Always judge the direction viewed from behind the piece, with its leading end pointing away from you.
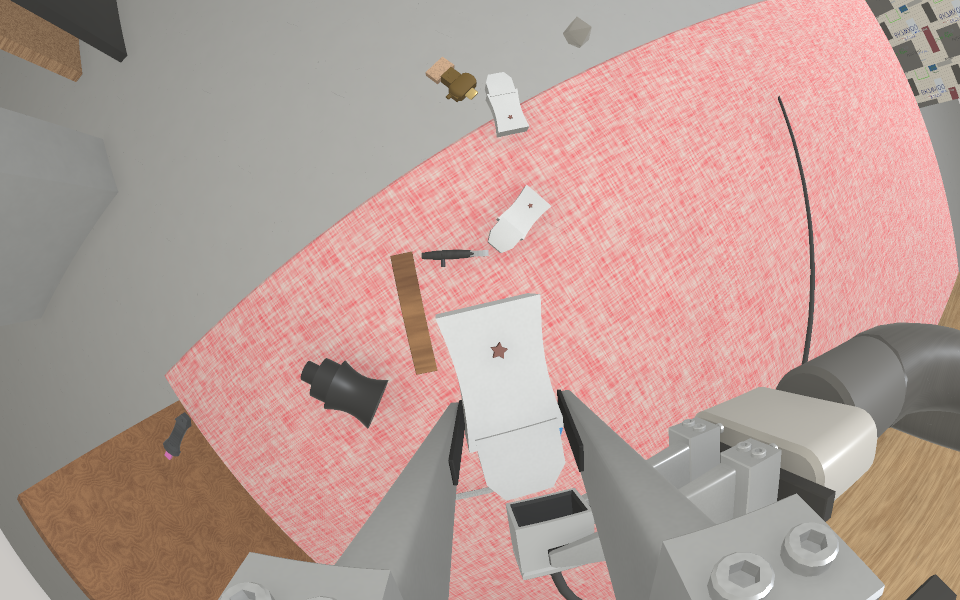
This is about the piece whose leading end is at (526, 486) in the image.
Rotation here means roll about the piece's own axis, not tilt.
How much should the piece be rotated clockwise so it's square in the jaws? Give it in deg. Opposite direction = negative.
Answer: 9.5
